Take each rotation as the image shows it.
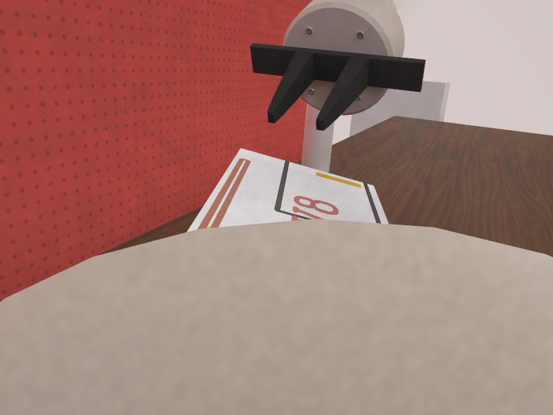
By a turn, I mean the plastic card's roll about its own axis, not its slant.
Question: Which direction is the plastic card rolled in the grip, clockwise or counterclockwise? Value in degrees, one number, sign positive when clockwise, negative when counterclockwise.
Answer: 17
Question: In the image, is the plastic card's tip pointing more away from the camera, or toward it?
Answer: away
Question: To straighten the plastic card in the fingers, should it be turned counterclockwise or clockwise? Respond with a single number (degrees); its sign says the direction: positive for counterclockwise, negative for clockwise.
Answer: 17
